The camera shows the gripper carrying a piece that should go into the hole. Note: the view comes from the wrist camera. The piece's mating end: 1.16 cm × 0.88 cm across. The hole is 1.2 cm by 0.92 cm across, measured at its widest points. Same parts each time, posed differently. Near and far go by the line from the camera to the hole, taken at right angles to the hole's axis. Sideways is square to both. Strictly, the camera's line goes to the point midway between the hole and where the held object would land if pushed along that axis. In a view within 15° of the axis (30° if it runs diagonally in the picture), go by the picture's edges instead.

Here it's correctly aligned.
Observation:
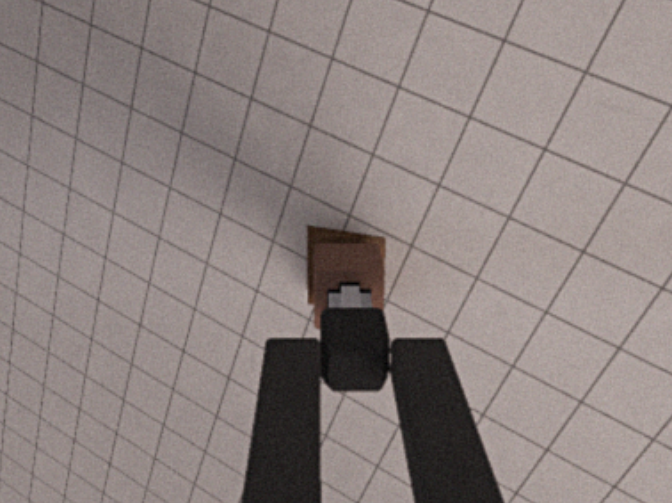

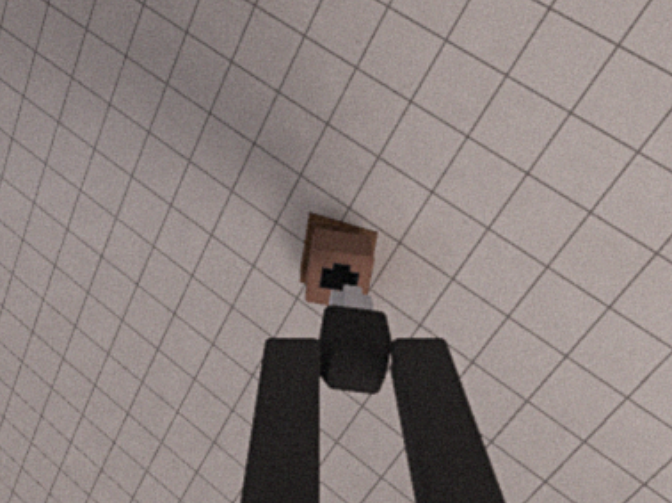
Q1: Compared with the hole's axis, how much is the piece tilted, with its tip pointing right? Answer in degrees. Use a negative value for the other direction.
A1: -1
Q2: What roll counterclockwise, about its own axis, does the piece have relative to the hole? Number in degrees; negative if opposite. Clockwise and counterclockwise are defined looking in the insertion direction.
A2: +1
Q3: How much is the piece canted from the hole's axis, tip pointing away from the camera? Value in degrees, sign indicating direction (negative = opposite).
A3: -2
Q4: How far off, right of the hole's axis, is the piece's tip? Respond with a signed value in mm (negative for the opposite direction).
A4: +2.7
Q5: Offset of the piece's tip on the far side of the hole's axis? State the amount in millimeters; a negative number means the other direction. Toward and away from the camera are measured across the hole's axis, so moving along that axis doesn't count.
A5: -3.7
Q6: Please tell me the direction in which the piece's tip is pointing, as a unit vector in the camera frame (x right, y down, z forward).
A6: [0.00, -0.35, 0.94]

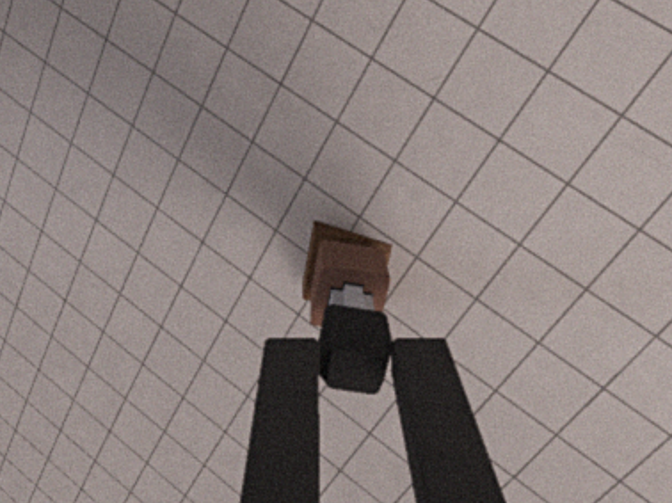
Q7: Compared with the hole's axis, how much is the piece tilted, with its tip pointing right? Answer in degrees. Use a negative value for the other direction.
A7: 0
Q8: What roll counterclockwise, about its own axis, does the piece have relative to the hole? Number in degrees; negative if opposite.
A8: 0
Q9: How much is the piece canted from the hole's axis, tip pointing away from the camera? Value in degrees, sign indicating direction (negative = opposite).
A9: 0
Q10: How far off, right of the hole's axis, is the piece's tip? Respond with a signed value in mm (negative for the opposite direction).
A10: 0.0
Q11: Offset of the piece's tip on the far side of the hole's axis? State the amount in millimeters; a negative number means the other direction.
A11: +0.1
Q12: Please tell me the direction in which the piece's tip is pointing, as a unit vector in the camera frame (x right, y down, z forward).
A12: [0.00, -0.36, 0.93]

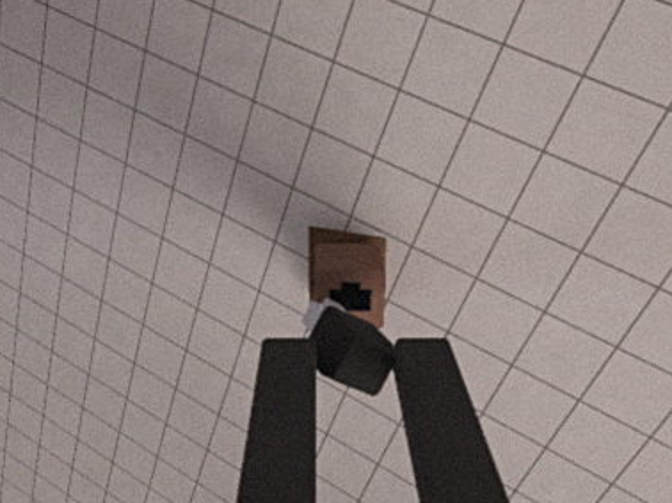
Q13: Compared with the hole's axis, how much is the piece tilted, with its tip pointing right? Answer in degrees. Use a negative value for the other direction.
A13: -17
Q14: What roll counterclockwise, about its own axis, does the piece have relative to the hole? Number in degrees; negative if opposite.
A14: -30
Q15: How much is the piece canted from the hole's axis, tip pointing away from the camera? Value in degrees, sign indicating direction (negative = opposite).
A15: +7
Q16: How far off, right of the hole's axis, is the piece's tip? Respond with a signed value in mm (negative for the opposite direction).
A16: -8.1
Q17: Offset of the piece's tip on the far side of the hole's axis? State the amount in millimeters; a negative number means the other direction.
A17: +2.3
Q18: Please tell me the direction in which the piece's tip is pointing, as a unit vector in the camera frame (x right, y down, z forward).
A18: [-0.28, -0.20, 0.94]

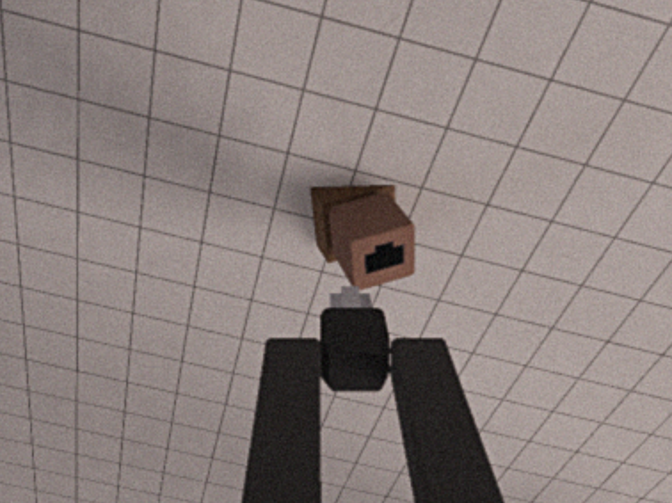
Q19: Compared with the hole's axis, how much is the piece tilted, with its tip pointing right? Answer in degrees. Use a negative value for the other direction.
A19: +10
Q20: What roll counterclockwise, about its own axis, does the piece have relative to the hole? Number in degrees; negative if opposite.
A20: -8
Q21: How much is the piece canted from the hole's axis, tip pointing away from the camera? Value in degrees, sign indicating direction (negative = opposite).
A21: +20
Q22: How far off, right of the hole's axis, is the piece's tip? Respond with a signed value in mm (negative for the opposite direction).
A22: -15.3
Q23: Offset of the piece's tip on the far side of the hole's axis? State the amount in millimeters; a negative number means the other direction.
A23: +0.5
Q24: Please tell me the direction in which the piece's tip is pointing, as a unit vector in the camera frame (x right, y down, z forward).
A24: [0.00, -0.35, 0.94]

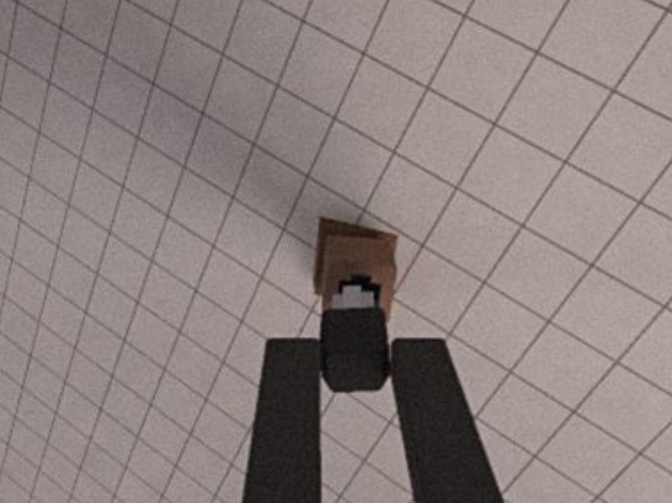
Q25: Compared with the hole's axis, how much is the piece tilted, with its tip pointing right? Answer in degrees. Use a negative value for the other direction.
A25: +2
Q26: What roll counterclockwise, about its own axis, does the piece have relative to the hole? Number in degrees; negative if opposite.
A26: +10
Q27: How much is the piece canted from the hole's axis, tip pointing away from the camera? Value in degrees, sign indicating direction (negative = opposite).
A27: +1
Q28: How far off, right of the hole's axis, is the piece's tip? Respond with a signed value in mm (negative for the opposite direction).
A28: -2.0
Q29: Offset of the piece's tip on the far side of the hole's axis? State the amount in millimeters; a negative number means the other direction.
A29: +0.8
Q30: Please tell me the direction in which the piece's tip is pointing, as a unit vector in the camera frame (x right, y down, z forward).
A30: [0.04, -0.35, 0.94]

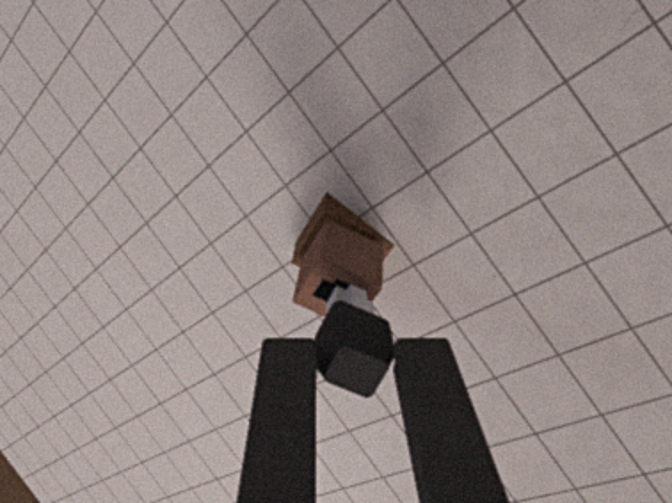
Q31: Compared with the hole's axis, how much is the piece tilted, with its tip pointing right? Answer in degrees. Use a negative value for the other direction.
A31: -6
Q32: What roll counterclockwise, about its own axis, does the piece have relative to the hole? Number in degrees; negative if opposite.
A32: +1
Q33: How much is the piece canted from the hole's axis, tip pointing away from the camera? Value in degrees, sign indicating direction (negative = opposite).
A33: +15
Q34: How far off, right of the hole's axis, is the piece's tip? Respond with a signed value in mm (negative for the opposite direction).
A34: +4.0
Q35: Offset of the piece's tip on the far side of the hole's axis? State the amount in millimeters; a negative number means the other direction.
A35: +0.5
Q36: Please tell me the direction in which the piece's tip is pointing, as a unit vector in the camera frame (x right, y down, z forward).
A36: [0.00, -0.35, 0.94]

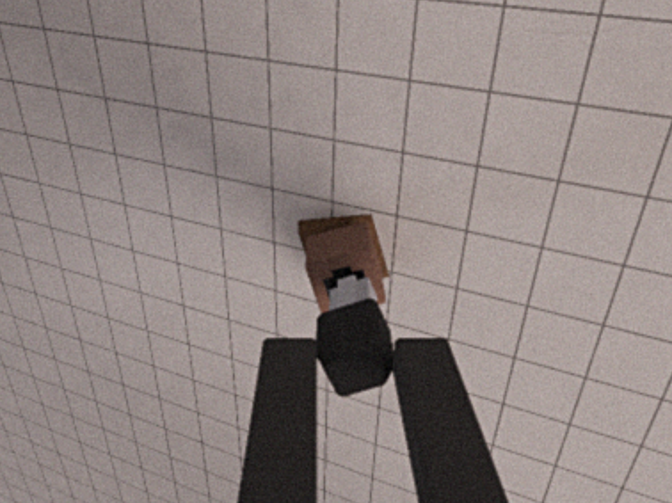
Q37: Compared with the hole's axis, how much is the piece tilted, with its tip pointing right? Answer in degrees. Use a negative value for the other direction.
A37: +1
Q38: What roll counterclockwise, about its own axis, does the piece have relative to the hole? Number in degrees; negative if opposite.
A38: +7
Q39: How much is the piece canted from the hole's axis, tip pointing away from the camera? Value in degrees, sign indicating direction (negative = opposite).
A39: -4
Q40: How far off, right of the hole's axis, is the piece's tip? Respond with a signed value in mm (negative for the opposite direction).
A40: +1.9
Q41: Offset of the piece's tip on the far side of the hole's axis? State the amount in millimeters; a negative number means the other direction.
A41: -2.0
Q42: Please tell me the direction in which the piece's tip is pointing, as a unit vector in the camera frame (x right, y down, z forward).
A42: [0.04, -0.47, 0.88]
